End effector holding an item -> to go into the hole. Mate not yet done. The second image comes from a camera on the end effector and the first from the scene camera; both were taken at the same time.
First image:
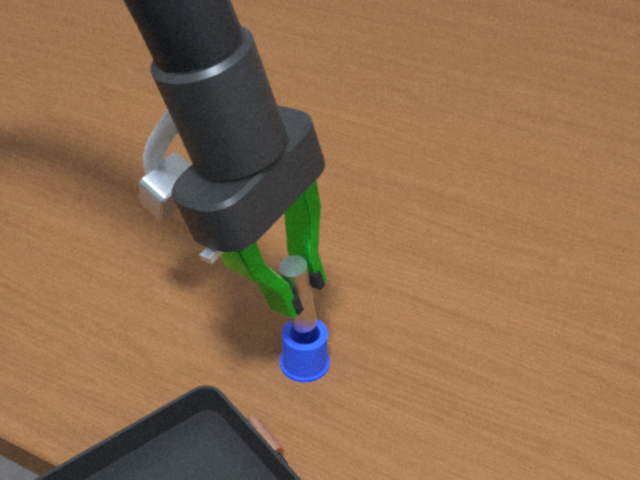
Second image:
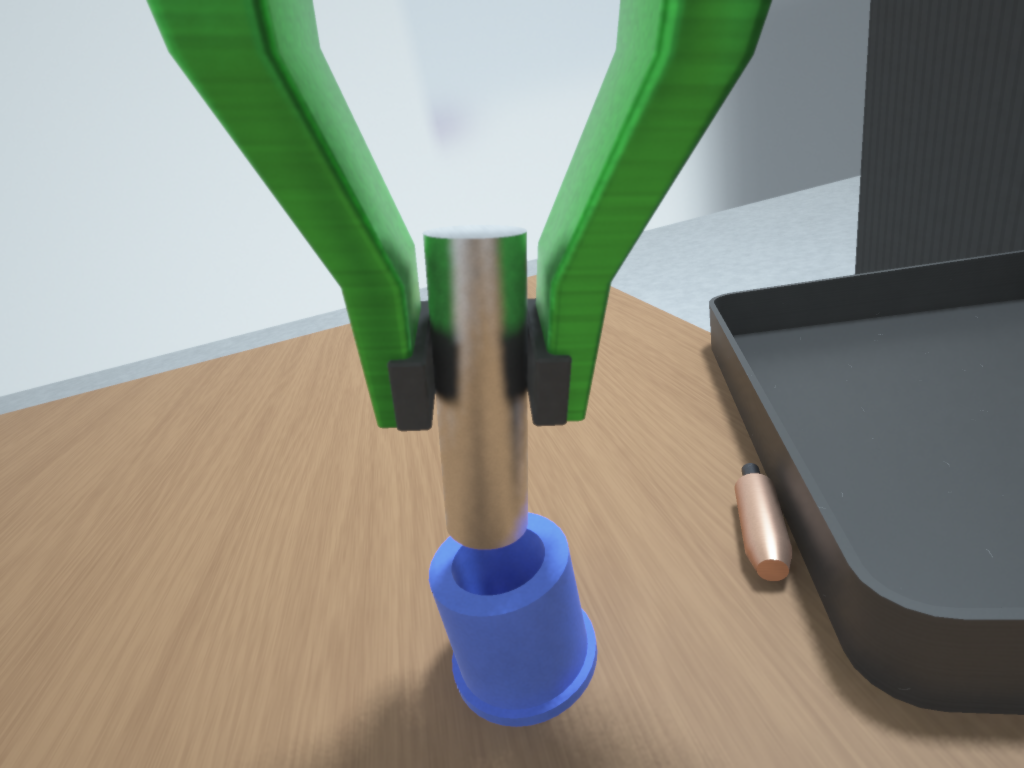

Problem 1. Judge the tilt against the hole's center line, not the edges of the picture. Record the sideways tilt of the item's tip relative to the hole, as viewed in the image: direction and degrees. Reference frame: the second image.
Left, 10.8°
